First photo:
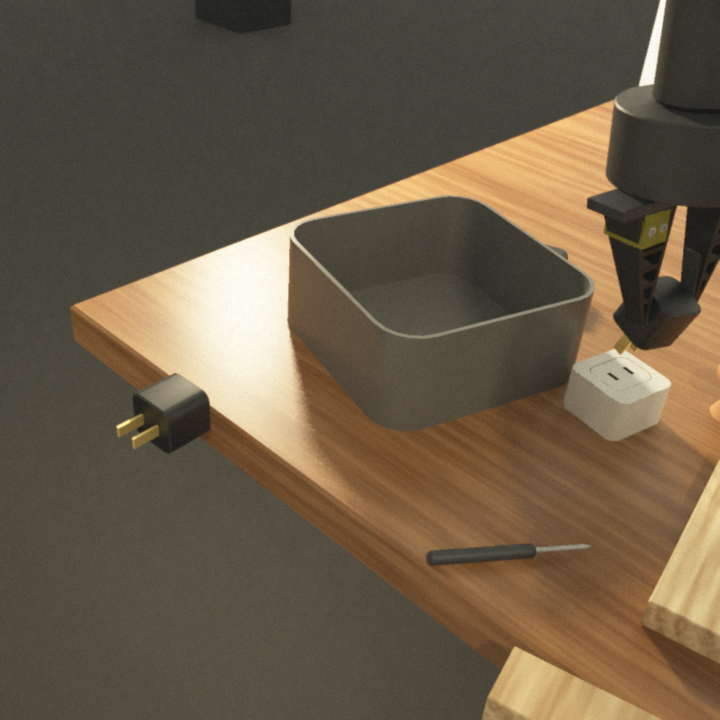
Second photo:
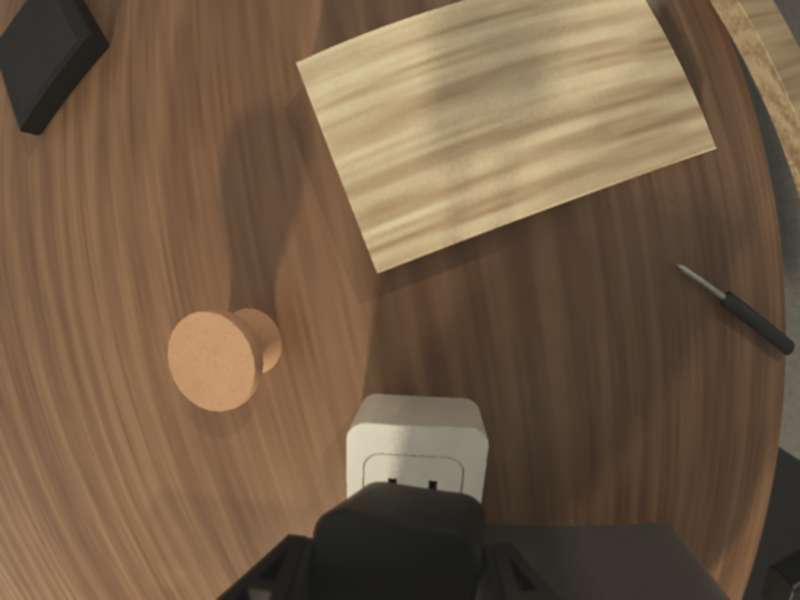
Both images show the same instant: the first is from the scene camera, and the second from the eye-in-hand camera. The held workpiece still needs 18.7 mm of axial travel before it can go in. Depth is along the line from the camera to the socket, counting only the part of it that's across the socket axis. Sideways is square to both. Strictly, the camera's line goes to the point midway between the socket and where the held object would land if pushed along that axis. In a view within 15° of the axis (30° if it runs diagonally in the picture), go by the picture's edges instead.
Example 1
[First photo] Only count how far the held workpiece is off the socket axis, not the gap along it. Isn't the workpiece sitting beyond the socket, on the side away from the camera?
No
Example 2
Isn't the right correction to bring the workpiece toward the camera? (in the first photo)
No
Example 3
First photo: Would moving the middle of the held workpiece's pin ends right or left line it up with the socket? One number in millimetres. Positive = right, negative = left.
1.7
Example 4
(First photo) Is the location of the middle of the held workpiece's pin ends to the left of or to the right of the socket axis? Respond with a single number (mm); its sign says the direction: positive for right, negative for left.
-1.7
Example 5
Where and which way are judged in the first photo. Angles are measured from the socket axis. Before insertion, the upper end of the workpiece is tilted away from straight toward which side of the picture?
Right
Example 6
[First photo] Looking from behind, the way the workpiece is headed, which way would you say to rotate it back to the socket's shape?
Counterclockwise.
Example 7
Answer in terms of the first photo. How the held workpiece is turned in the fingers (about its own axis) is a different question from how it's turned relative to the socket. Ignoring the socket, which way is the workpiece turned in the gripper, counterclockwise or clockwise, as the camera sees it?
It's turned clockwise in the gripper.
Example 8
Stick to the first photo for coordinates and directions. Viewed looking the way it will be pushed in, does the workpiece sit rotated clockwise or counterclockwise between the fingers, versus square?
clockwise
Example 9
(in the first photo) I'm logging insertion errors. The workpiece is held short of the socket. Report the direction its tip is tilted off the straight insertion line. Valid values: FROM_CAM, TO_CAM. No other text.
FROM_CAM
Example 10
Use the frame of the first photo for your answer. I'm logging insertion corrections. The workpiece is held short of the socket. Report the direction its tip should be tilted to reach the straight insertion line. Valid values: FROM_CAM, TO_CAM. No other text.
TO_CAM
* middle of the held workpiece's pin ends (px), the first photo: (624, 349)
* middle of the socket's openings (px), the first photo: (620, 373)
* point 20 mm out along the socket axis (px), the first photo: (629, 344)
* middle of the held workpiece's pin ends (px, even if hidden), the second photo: (426, 521)
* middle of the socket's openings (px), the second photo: (412, 489)
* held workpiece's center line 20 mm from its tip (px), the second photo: (412, 545)
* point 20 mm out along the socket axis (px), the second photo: (408, 526)
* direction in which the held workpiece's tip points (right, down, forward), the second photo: [0.21, 0.22, 0.95]
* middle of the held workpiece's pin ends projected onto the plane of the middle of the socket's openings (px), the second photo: (427, 487)
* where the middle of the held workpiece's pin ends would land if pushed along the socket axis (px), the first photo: (616, 376)
